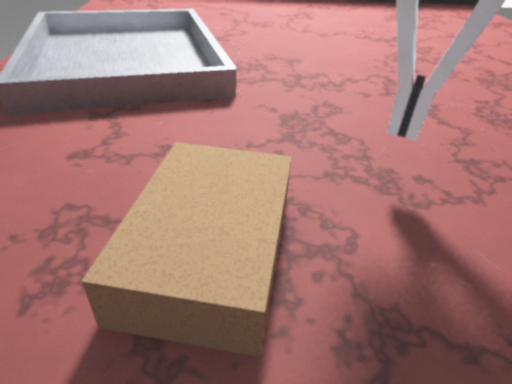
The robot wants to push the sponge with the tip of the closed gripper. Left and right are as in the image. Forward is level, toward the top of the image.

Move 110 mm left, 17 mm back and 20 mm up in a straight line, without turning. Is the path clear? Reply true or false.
true
